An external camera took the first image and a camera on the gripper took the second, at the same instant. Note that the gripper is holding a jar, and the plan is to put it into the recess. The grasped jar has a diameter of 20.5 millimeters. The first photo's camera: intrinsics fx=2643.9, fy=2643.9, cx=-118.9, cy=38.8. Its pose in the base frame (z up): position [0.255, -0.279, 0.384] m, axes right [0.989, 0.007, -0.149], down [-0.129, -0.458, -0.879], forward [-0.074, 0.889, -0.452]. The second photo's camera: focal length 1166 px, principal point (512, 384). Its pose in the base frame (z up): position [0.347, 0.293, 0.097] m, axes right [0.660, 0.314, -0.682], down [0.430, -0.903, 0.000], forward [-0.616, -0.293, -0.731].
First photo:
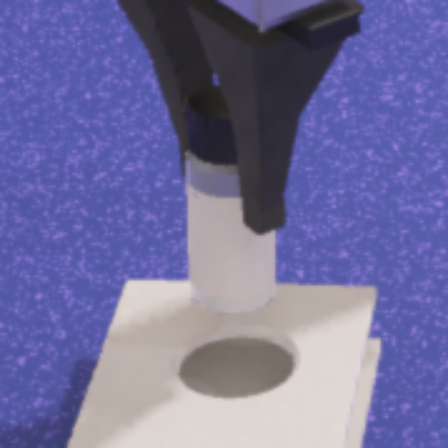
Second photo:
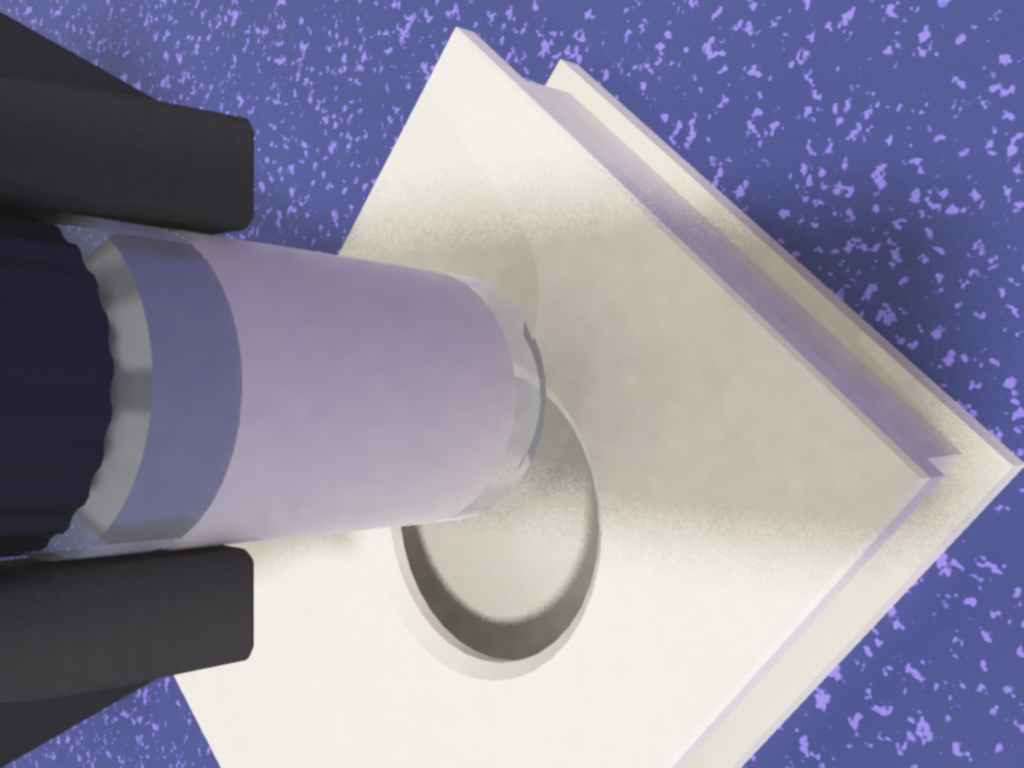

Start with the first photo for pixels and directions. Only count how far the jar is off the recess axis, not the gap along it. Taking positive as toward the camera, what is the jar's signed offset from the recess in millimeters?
-13.4 mm
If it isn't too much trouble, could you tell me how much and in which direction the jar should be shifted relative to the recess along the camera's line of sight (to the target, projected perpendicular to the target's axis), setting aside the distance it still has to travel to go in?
13.4 mm toward the camera
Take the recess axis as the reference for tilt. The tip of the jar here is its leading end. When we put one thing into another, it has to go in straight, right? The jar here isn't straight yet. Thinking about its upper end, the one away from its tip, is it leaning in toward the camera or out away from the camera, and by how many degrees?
Out away from the camera, 4 degrees.
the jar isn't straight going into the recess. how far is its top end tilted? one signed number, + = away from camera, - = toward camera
+4°
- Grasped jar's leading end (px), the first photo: (232, 299)
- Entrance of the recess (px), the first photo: (235, 360)
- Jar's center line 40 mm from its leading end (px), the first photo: (230, 150)
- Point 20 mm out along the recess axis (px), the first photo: (228, 290)
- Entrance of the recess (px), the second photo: (474, 516)
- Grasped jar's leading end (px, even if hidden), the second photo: (461, 397)
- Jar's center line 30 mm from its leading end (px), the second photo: (168, 389)
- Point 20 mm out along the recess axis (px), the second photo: (303, 536)
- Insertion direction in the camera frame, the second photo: [0.68, 0.00, 0.73]
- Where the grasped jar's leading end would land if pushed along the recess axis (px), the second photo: (529, 397)
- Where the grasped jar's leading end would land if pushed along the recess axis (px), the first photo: (235, 328)
